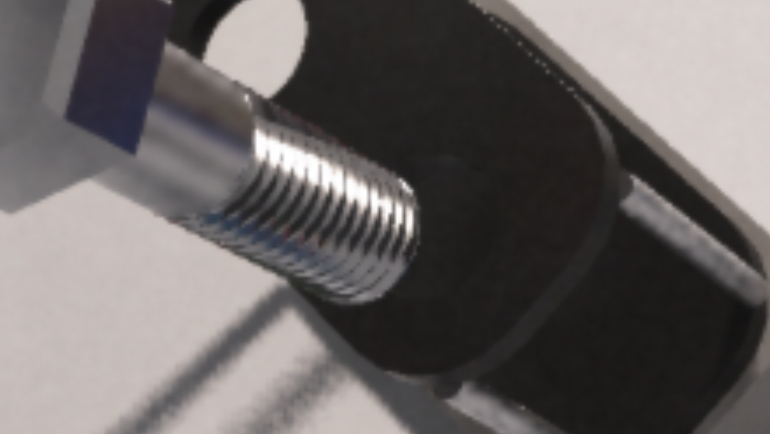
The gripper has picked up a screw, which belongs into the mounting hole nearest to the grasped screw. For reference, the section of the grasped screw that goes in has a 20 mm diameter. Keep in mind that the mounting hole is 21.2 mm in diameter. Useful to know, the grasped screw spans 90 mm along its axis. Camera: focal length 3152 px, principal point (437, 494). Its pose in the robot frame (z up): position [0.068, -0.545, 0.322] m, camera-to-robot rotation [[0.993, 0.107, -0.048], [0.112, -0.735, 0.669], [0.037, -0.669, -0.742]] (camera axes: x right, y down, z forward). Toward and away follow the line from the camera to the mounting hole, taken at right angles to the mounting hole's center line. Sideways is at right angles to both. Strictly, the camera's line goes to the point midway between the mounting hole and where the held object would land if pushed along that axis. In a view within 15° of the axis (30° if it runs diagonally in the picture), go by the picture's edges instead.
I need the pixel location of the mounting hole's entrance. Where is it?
(432, 227)

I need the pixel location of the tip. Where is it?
(362, 238)

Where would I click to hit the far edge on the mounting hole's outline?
(381, 194)

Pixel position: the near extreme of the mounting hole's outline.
(484, 261)

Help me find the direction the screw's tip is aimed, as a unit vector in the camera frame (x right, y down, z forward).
[0.48, 0.20, 0.85]

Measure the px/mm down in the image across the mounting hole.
7.2

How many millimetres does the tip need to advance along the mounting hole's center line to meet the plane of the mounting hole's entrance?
11 mm

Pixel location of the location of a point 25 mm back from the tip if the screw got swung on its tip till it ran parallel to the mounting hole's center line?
(266, 176)

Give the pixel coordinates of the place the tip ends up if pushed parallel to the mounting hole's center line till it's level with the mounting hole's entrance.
(401, 263)

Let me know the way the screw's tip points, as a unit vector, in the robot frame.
[0.46, 0.48, -0.75]

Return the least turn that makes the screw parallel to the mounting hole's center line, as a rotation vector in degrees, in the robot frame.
[-3, 0, -2]

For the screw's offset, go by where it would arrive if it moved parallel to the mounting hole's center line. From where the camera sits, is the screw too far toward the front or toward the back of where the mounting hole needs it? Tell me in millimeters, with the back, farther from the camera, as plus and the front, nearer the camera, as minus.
+1 mm

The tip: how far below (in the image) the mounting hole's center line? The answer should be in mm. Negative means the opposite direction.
6

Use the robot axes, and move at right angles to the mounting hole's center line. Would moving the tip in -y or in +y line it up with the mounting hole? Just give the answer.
+y

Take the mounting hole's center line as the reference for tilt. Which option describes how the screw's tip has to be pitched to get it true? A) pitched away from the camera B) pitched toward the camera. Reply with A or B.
B

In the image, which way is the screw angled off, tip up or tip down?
Tip up
